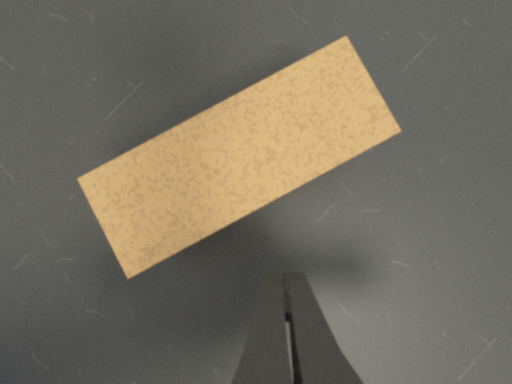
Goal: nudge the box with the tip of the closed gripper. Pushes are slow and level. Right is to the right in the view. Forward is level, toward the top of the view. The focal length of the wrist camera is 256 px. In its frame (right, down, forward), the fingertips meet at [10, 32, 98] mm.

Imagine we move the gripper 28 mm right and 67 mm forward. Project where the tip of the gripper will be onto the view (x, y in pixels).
[353, 103]

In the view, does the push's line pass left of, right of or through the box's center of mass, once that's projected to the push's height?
Right of it

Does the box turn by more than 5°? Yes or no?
Yes
